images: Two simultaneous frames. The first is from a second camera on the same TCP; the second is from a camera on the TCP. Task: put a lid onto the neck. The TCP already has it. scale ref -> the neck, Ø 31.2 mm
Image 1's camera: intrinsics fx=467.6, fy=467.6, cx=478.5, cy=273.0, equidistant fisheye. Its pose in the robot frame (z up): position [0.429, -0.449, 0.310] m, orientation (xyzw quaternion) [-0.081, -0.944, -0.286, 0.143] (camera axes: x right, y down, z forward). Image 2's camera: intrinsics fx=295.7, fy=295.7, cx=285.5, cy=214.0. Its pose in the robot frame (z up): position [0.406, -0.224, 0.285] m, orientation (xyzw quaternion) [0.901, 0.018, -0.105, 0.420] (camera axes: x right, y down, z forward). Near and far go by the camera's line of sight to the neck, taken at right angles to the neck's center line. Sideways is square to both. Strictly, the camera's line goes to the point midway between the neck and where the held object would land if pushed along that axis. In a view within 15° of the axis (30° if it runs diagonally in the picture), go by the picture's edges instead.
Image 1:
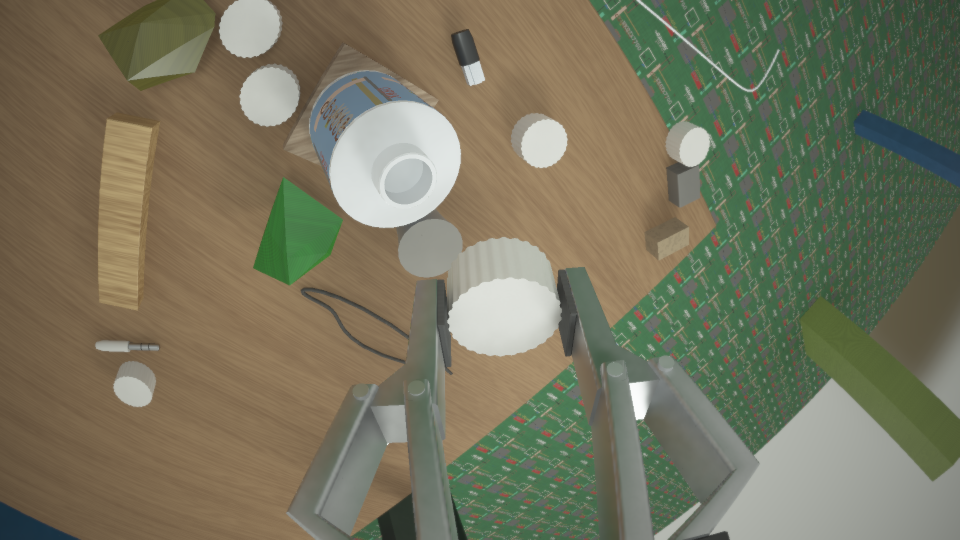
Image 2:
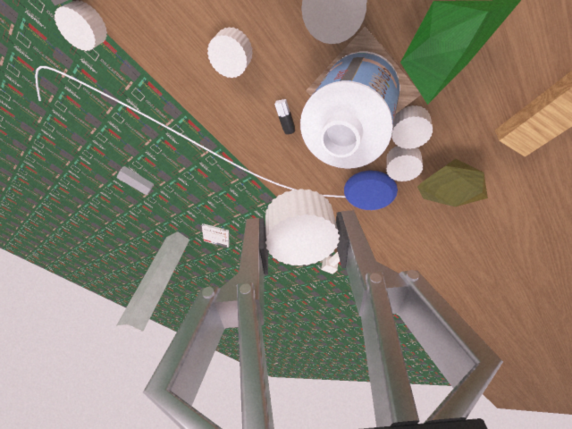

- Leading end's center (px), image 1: (499, 279)
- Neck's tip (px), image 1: (408, 181)
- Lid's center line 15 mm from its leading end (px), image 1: (503, 309)
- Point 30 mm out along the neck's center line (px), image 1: (430, 209)
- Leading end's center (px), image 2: (299, 216)
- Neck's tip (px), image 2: (339, 140)
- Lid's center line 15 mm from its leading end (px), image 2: (301, 235)
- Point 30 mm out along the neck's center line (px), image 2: (330, 161)
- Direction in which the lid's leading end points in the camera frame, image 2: [-0.06, -0.66, 0.74]
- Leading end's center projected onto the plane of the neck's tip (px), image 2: (333, 140)
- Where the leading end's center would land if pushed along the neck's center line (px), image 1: (416, 177)
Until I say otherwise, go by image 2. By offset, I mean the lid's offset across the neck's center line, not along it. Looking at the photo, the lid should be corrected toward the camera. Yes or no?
Yes
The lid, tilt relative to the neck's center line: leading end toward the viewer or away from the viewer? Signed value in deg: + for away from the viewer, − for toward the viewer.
8
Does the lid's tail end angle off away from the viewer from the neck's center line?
No
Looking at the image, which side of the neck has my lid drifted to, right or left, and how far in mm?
Left, 3.9 mm
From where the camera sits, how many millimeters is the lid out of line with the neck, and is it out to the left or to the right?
3.9 mm, to the left
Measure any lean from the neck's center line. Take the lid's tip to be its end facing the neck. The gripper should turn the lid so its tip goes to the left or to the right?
So the tip goes to the right.
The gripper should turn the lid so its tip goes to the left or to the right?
So the tip goes to the right.
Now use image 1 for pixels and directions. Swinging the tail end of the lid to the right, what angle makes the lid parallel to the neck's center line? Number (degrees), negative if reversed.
21
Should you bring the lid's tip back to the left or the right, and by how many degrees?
The left, 21°
